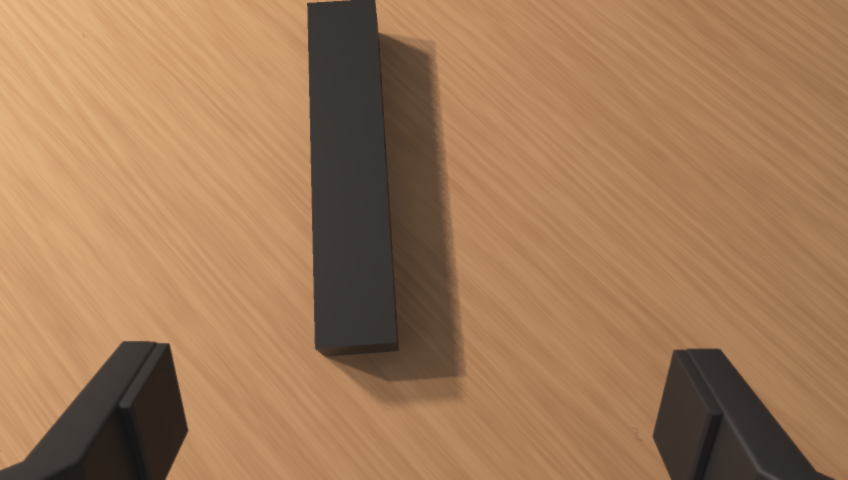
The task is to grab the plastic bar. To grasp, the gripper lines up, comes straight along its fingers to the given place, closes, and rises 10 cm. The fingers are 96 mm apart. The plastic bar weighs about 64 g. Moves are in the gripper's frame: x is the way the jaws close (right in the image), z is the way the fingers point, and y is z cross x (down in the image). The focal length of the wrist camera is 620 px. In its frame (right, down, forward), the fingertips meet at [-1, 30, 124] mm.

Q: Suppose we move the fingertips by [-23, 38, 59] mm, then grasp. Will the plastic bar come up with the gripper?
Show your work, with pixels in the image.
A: Open fingertips: [192, 355] and [500, 359]
Their height above the table: 23 mm
Way in: clear.
Between the pads: nothing. They close 4 mm short of it.
Answer: No.
